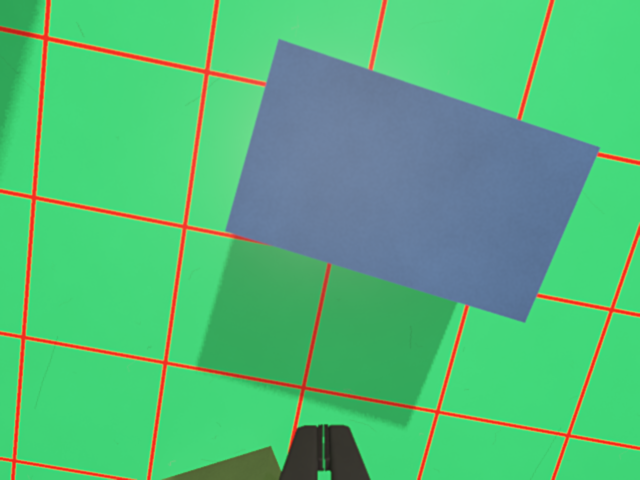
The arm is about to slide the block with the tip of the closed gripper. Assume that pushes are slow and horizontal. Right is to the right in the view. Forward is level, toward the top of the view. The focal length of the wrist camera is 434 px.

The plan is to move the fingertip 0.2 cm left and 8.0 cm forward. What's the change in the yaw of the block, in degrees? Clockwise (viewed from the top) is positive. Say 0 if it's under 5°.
24

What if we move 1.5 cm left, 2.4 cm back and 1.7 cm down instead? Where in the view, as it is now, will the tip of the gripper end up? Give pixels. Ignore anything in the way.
(283, 457)

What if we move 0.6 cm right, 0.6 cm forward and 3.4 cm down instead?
(337, 363)

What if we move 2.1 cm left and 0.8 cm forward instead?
(259, 406)
